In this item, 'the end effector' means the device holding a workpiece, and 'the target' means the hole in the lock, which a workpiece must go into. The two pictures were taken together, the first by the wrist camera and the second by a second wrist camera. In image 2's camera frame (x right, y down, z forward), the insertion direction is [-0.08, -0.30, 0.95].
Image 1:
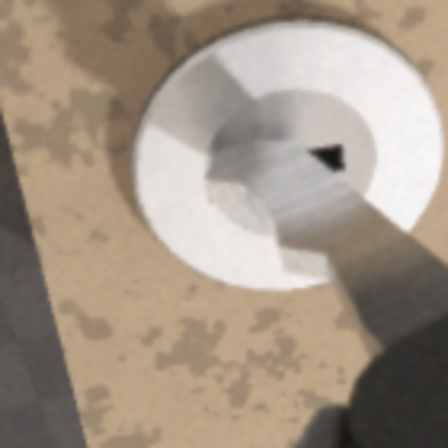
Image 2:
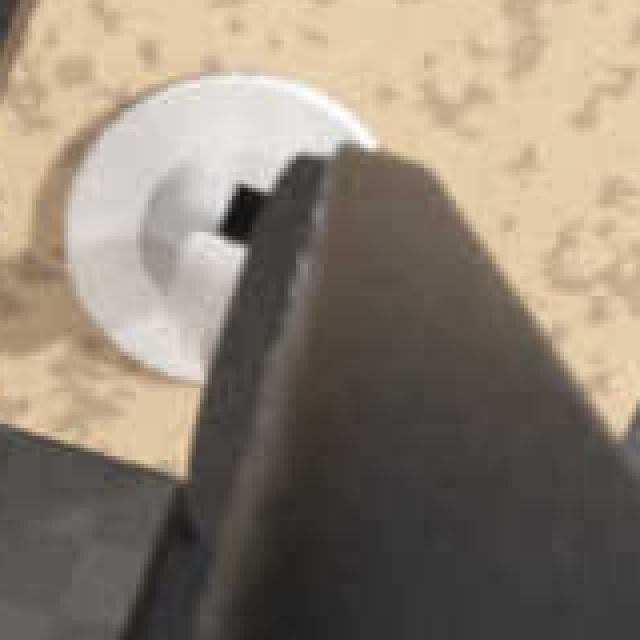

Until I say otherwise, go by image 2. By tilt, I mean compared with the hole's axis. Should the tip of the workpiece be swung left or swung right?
It should be swung right.
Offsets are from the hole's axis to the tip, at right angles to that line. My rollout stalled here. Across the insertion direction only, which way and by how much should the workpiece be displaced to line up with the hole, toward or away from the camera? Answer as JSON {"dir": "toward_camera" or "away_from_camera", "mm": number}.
{"dir": "toward_camera", "mm": 3}
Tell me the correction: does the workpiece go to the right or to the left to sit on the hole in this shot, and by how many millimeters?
To the right, 4 millimeters
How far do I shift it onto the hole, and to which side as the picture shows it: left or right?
4 mm to the right
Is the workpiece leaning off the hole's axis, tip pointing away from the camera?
Yes
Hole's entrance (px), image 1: [292, 165]
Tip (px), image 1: [233, 157]
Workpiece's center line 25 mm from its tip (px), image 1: [403, 304]
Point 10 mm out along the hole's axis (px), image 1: [312, 232]
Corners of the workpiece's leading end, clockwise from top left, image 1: [216, 151], [244, 139], [248, 164], [221, 175]
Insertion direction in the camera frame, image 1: [-0.23, -0.55, 0.80]
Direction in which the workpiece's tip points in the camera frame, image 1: [-0.57, -0.44, 0.69]
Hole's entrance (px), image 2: [232, 236]
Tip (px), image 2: [185, 284]
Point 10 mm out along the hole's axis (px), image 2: [239, 292]
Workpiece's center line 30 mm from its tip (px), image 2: [250, 326]
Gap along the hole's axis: 1 mm
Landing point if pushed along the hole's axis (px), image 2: [185, 281]
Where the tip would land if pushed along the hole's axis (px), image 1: [232, 153]
